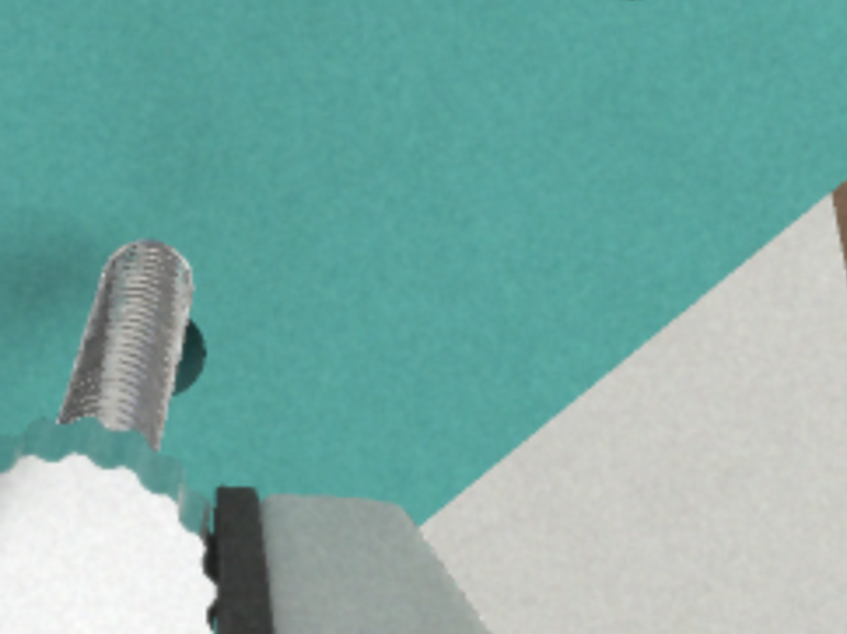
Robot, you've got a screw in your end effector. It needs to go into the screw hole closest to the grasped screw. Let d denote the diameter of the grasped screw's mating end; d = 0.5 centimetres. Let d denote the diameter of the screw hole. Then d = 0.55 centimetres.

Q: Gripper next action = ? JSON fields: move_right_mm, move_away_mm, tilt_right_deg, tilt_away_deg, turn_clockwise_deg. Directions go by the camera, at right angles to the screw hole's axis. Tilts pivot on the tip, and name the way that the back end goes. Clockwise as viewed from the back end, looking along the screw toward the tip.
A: {"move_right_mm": 0.7, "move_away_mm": 6.2, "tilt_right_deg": 4, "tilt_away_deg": 0, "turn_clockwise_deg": 0}
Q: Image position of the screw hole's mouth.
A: [156, 352]
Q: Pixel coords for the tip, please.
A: [148, 280]
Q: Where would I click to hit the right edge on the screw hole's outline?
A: [205, 356]
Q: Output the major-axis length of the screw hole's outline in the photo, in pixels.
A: 98 px
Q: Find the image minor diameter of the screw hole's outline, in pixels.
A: 92 px
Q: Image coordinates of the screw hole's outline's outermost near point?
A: [159, 305]
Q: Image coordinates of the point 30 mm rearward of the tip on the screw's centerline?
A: [88, 508]
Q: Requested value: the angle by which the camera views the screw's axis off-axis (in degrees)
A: 19.6°
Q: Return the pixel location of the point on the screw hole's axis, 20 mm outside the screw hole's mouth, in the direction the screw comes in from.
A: [148, 499]
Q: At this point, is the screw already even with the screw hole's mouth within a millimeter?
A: No
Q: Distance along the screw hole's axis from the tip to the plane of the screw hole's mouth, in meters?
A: 0.0059 m
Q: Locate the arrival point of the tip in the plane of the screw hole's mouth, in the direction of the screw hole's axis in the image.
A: [151, 245]
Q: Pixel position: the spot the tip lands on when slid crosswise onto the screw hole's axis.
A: [154, 391]
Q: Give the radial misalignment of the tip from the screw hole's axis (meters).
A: 0.0063 m
